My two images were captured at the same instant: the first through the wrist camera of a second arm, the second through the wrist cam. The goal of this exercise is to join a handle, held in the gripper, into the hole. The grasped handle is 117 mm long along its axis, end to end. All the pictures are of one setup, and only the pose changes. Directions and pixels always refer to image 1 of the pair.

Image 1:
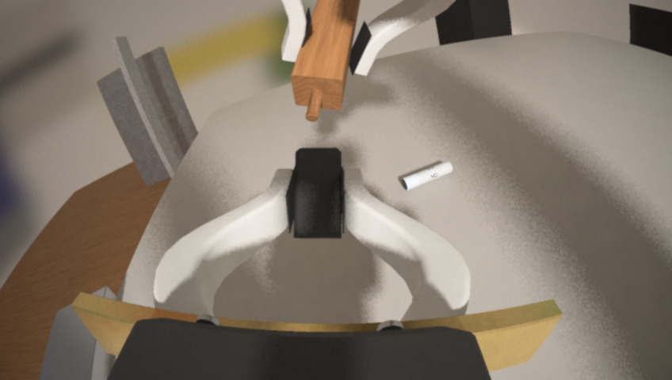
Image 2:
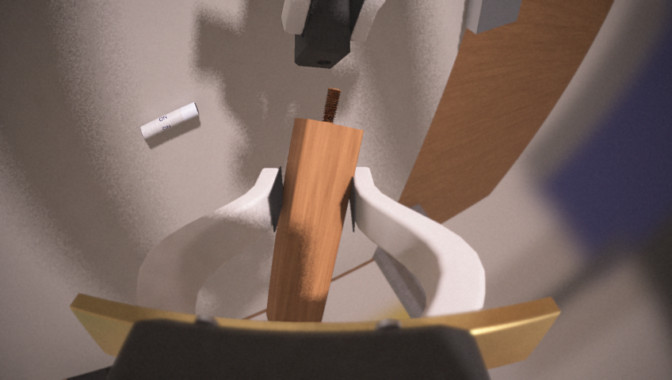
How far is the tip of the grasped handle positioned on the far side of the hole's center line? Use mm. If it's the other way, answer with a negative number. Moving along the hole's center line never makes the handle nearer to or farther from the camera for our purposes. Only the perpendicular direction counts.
-9.8
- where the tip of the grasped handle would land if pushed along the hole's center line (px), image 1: (310, 149)

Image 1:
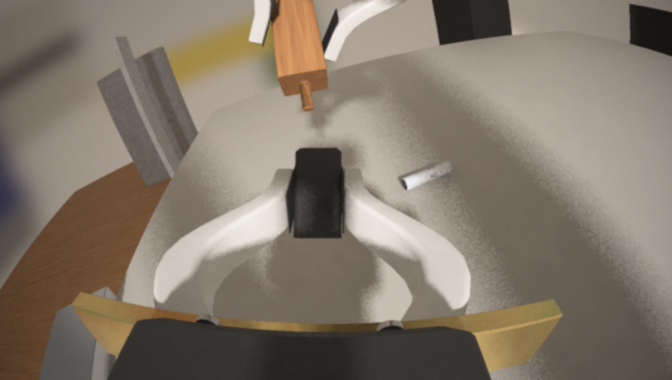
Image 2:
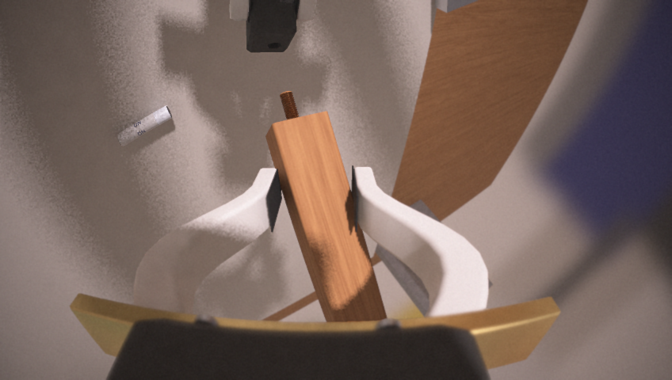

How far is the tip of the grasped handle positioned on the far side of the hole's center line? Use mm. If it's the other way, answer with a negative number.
-0.8
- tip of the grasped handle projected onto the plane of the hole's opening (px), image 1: (307, 155)

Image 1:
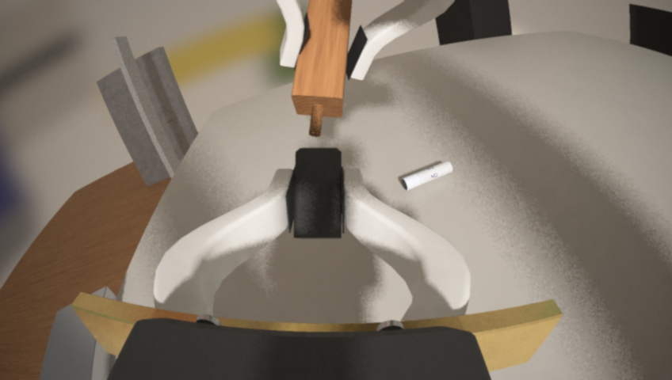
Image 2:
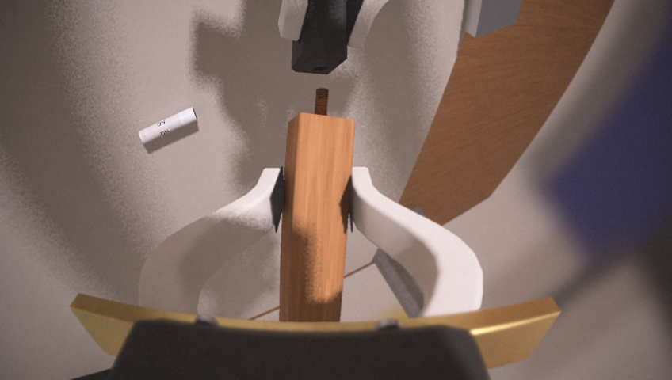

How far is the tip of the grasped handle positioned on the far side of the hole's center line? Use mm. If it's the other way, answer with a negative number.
-1.4
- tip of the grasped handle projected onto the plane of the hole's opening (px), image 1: (314, 155)

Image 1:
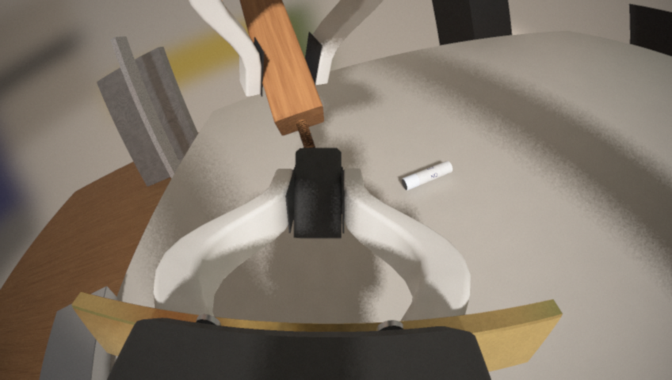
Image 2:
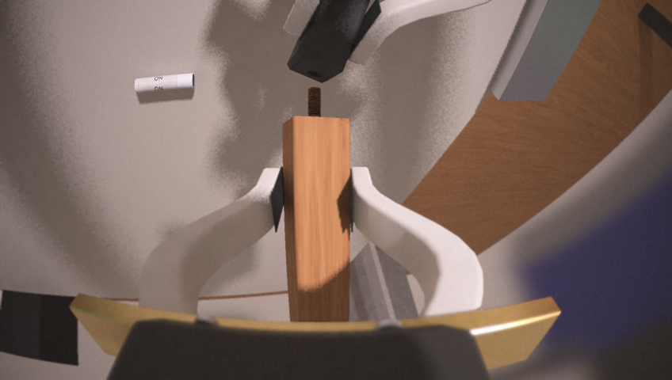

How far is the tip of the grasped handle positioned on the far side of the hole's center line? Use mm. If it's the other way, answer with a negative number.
3.8
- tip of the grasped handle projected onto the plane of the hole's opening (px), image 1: (309, 158)

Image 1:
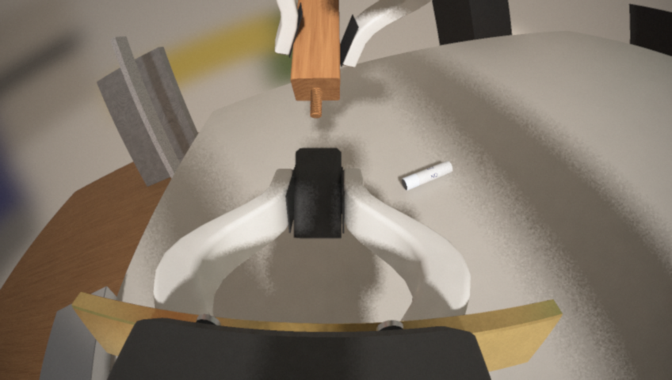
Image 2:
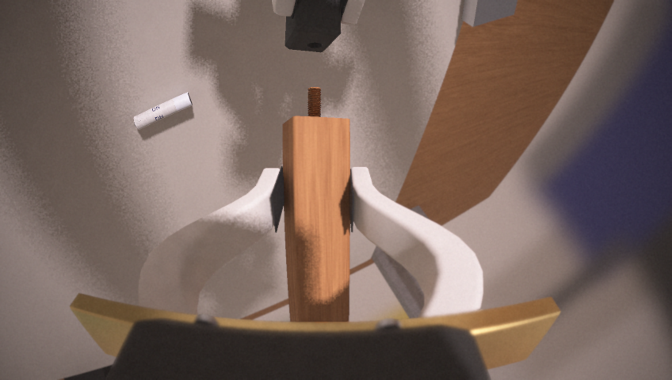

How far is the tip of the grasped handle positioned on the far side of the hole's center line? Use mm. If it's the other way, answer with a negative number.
0.0
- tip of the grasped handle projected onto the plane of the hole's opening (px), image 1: (314, 156)

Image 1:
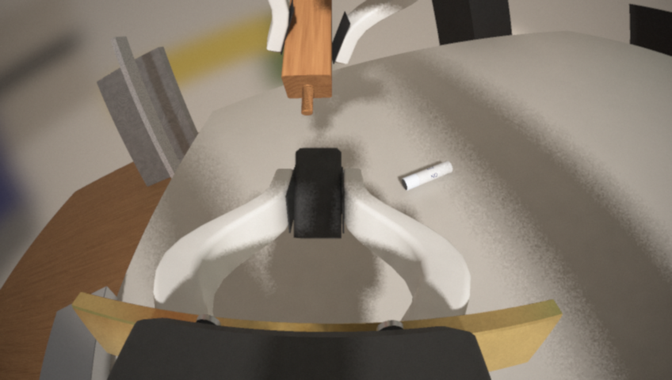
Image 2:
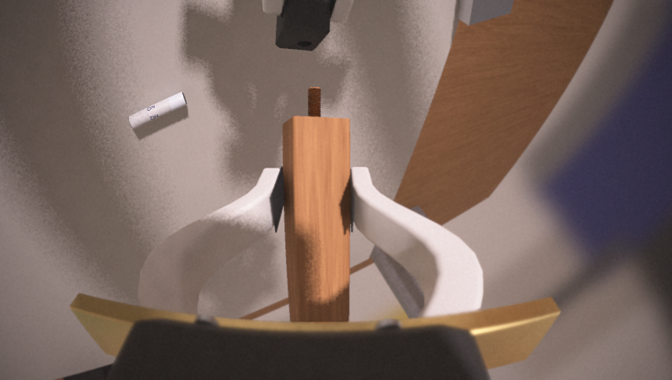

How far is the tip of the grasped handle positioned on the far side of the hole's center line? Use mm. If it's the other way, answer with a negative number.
-1.2
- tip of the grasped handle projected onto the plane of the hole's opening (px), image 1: (305, 155)
